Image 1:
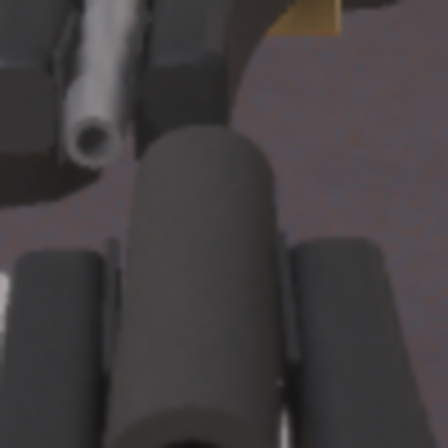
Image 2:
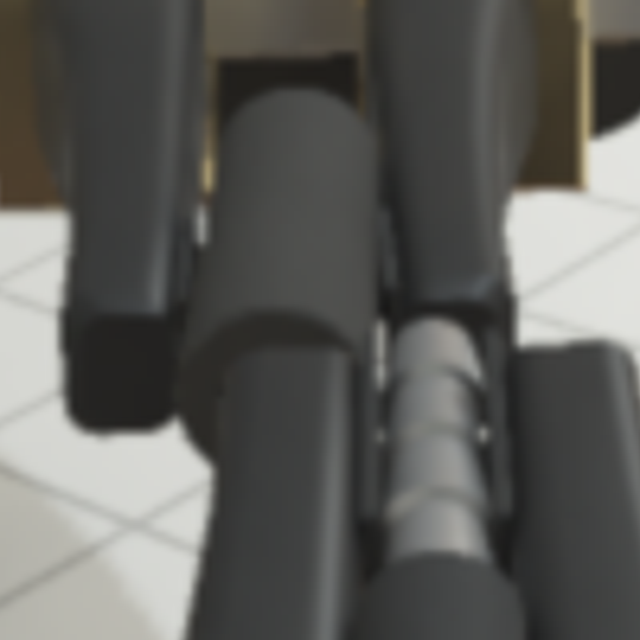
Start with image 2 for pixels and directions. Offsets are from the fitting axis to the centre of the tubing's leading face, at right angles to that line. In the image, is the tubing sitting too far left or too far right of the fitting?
Left

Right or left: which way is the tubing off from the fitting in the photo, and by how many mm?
Left, 7.5 mm

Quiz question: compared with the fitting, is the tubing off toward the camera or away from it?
Away from it
